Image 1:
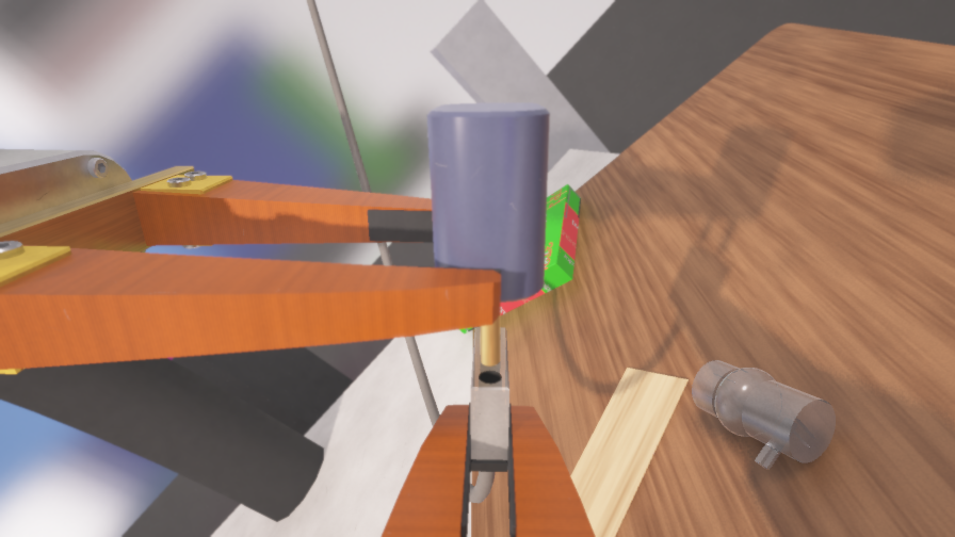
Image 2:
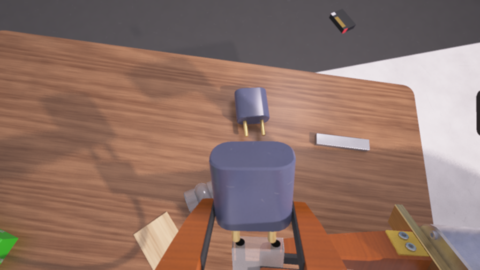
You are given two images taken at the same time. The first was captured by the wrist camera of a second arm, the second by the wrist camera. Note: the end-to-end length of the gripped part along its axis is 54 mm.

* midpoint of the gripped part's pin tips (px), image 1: [490, 341]
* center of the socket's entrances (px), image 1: [490, 354]
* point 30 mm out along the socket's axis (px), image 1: [491, 234]
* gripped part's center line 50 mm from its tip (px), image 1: [488, 126]
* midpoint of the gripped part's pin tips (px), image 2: [253, 239]
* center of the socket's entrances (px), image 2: [257, 242]
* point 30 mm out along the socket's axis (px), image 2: [258, 199]
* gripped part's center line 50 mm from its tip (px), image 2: [252, 160]
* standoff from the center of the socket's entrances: 2 mm
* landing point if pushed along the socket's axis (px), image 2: [253, 242]
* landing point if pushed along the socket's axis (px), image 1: [490, 349]
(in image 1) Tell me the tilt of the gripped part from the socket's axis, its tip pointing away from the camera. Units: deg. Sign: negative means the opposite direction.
-1
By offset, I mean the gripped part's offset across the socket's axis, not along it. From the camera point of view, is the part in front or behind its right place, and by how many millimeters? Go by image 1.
Behind, 2 mm
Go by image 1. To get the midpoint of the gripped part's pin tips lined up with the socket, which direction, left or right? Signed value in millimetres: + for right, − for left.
0
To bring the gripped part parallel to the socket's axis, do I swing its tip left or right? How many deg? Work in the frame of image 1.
left, 1°
